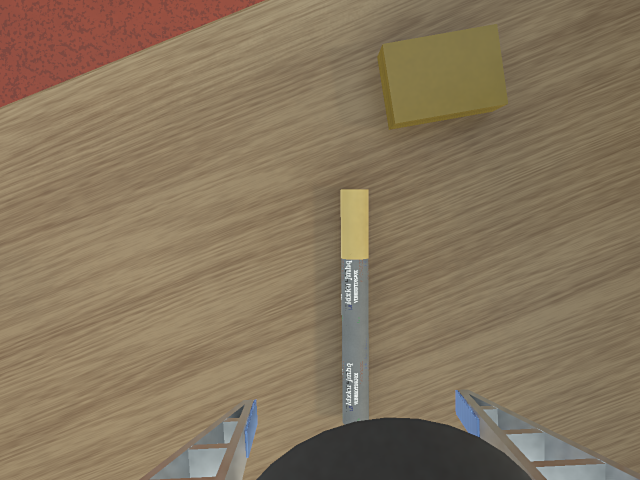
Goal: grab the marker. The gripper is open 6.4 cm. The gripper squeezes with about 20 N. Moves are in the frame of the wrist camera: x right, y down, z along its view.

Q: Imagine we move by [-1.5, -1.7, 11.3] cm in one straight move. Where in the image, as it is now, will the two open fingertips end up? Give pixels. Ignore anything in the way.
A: [256, 308] and [370, 303]

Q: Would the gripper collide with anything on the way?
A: No
